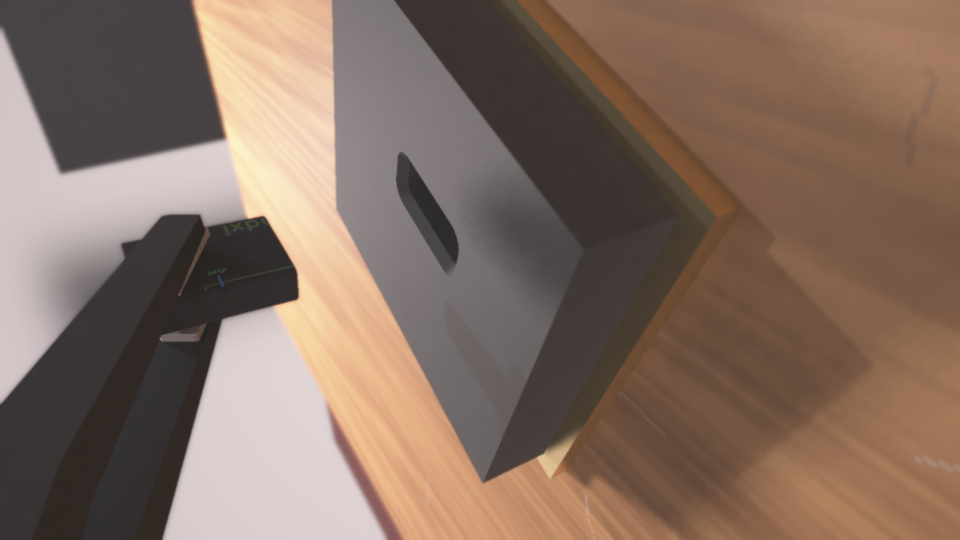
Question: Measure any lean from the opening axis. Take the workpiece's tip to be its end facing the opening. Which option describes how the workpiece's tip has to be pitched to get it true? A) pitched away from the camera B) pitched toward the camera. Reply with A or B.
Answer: B

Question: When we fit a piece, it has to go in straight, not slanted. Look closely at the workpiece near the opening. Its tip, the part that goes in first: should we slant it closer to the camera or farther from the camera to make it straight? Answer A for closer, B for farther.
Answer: A

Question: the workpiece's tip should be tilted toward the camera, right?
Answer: yes

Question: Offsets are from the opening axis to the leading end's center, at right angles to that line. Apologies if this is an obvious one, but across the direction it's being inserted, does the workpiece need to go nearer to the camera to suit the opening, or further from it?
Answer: nearer

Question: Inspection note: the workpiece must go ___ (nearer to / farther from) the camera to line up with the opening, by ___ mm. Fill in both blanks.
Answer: Nearer to, 20.0 mm

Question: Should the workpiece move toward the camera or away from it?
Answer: toward

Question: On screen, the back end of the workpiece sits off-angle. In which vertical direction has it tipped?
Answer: Up
